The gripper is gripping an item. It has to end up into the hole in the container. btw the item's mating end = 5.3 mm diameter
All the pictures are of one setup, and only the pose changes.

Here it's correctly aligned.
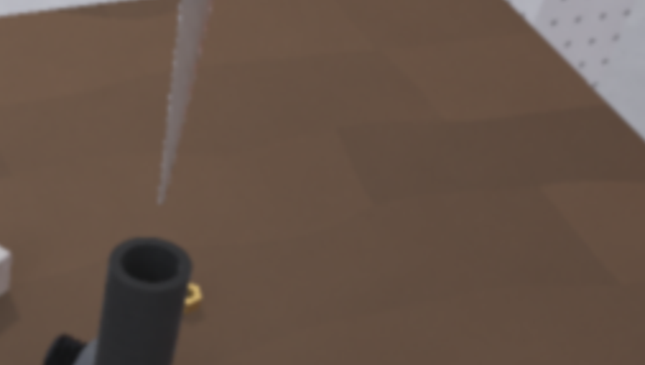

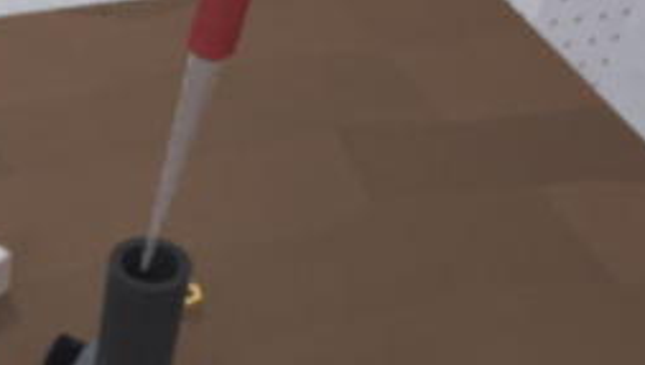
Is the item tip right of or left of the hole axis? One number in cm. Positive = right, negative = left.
-0.10
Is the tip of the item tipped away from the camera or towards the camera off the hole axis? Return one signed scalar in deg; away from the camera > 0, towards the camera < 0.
-4
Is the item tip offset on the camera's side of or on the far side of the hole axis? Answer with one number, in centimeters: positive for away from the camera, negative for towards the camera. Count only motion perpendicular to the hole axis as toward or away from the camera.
-0.45
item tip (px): (143, 269)
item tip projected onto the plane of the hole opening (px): (142, 278)

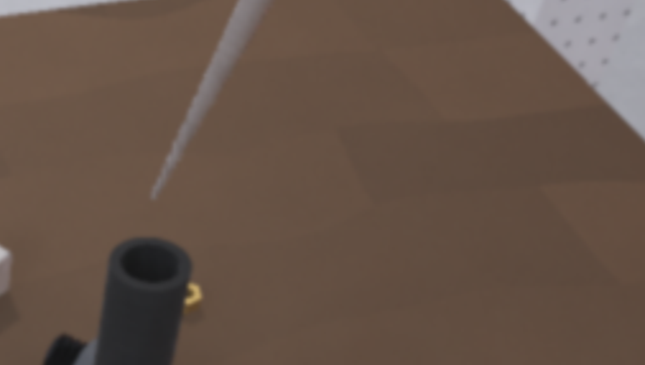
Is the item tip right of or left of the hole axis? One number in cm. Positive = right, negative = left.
-0.15
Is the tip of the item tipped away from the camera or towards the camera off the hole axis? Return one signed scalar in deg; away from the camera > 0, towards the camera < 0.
-8
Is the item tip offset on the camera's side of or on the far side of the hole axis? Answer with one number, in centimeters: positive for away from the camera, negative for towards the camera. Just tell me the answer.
0.42
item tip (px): (153, 197)
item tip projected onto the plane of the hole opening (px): (144, 247)

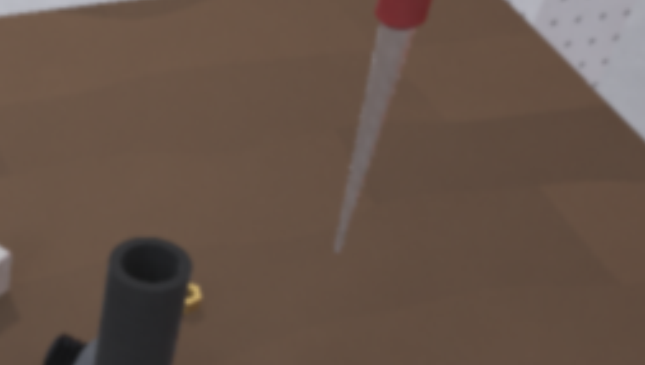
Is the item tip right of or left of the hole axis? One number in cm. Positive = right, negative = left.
3.14
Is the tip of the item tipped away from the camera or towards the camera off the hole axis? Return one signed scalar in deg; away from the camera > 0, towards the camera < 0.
-3
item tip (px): (336, 251)
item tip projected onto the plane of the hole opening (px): (327, 281)

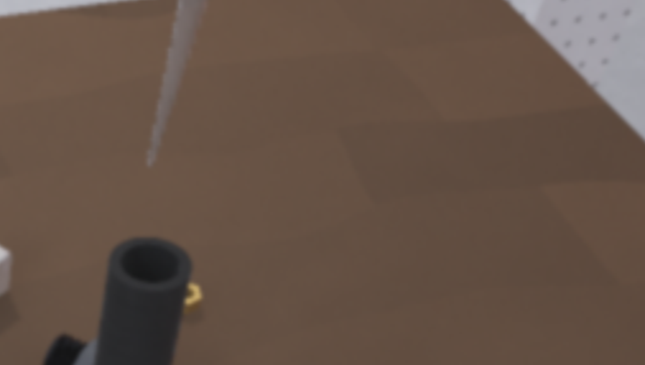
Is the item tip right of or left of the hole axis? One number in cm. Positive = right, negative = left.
-0.30
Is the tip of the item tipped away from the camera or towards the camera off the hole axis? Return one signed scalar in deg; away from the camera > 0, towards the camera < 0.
2
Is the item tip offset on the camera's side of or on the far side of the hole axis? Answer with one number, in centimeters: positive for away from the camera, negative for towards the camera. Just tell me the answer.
-0.18
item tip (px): (150, 164)
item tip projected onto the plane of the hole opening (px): (133, 267)

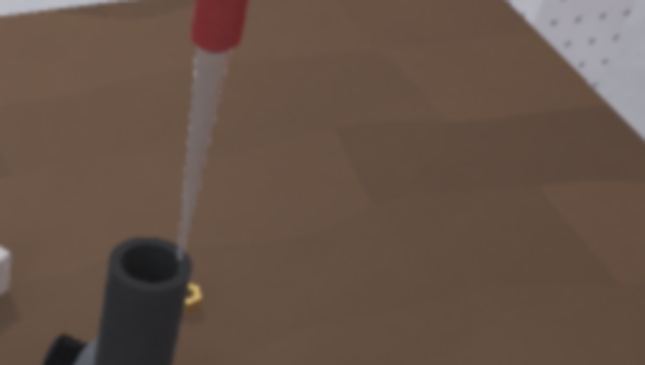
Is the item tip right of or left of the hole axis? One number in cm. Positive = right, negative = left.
0.50
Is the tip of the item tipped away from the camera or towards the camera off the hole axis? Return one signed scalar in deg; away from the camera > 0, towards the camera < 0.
2
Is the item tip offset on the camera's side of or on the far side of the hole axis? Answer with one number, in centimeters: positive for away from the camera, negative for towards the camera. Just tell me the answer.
-0.53
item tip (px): (180, 258)
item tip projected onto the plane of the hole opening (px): (174, 286)

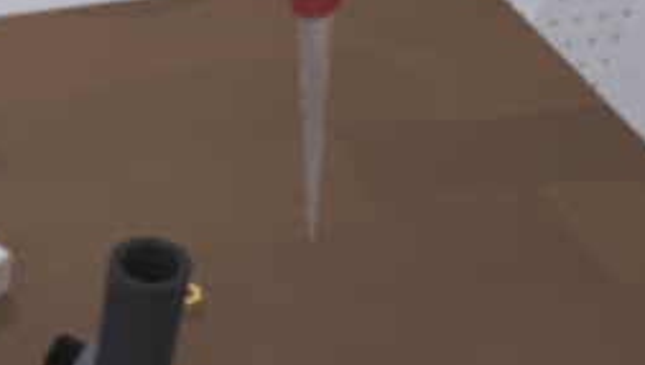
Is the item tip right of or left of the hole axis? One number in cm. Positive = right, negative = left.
2.71
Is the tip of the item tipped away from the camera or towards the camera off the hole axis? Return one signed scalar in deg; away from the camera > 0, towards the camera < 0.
-3
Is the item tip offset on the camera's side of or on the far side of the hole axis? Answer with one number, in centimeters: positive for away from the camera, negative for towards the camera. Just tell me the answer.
0.88
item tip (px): (312, 238)
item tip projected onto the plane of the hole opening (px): (305, 261)

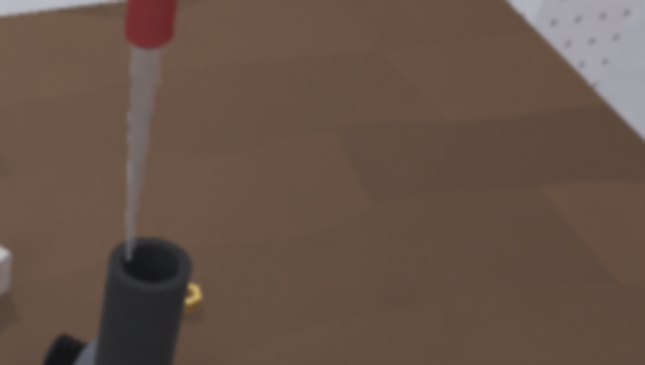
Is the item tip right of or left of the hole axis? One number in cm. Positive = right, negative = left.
-0.40
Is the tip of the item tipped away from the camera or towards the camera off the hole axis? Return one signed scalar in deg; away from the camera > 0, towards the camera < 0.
-1
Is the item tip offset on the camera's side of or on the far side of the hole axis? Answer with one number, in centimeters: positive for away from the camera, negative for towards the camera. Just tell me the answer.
-0.31
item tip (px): (128, 259)
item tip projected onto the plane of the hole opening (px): (126, 271)
